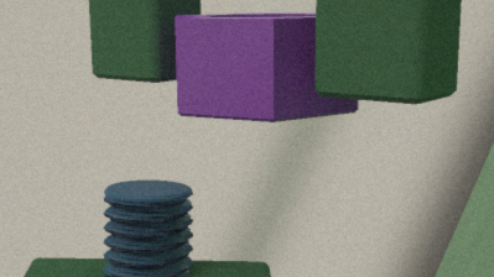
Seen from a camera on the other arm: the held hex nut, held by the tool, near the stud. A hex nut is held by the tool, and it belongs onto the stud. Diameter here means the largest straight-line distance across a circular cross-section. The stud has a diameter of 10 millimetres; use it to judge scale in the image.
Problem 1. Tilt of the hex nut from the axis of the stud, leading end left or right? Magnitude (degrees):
2° right
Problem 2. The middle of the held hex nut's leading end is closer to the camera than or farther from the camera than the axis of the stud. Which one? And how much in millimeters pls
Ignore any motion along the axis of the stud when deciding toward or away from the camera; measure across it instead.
11 mm closer
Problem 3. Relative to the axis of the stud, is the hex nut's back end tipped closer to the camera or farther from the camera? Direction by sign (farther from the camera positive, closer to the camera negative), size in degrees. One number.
-2
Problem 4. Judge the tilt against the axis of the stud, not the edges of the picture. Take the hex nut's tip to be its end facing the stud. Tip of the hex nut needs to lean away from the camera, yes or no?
No
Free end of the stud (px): (148, 187)
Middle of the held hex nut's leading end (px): (263, 107)
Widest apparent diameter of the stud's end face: 88 px
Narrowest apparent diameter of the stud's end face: 17 px
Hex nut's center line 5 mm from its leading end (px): (263, 53)
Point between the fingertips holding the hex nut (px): (252, 85)
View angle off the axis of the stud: 79°
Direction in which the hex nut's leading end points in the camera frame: [0.01, 0.97, 0.23]
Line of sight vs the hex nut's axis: 82°
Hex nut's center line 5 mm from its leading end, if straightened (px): (265, 53)
